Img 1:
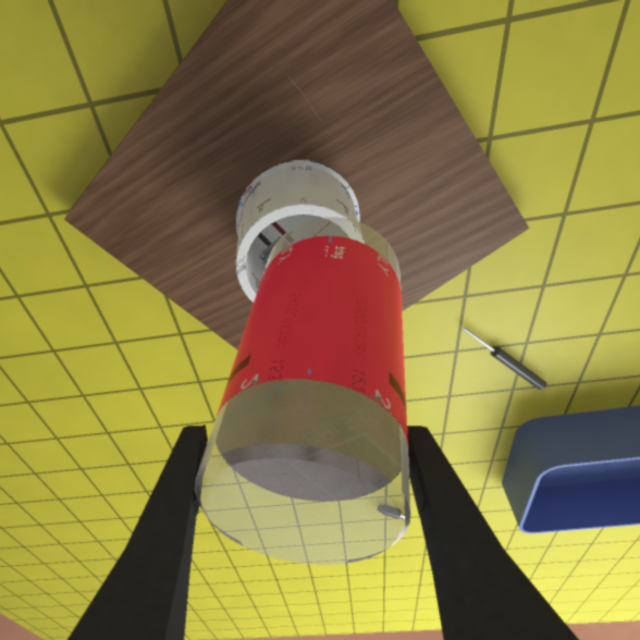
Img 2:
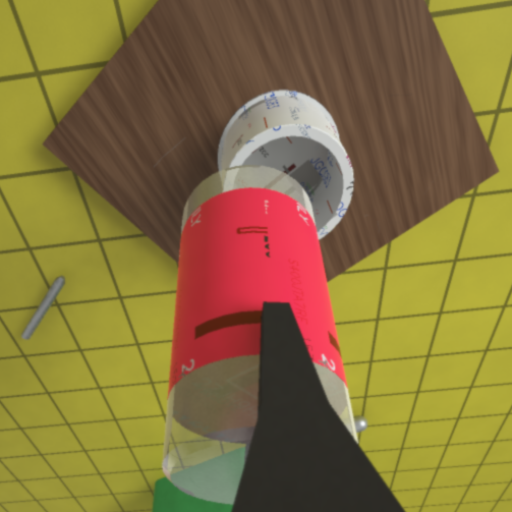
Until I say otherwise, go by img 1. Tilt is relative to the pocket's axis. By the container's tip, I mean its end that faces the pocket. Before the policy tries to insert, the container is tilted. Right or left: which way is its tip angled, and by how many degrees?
Right, 9 degrees
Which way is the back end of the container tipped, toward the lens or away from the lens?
Toward the lens
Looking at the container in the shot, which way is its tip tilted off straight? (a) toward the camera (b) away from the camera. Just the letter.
b
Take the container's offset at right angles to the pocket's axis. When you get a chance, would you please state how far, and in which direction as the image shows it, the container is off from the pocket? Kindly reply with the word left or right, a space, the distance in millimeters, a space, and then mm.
right 12 mm
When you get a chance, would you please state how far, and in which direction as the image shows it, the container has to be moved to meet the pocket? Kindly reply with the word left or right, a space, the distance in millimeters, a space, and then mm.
left 12 mm
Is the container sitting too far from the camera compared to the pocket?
No
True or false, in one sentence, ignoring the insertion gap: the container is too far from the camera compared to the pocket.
False, it is not too far from the camera.
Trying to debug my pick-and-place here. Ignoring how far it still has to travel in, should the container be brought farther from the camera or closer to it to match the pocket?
Farther
